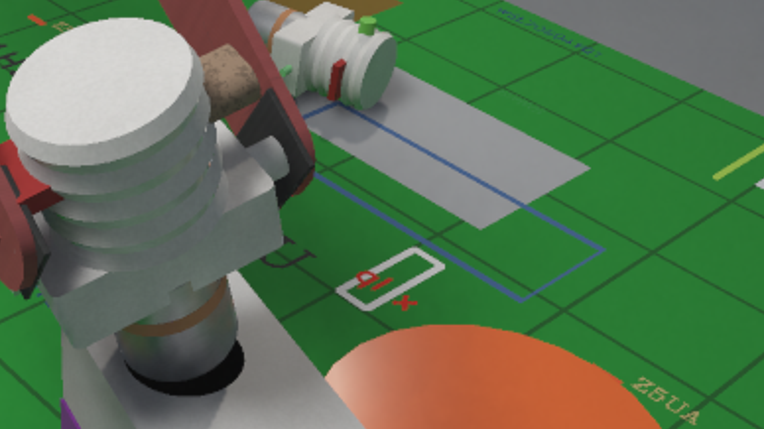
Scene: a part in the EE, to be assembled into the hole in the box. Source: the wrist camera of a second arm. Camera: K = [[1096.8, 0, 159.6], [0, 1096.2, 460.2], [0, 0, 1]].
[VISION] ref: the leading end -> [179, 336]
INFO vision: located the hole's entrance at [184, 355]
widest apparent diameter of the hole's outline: 121 px
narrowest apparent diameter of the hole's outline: 79 px
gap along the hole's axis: 3.7 mm
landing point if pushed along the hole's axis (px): [178, 349]
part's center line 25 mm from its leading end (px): [152, 250]
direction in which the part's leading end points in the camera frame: [0.22, 0.54, 0.81]
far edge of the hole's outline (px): [186, 316]
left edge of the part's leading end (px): [124, 341]
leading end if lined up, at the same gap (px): [185, 341]
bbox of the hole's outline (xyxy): [123, 316, 244, 396]
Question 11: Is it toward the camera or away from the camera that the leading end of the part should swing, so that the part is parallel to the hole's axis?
toward
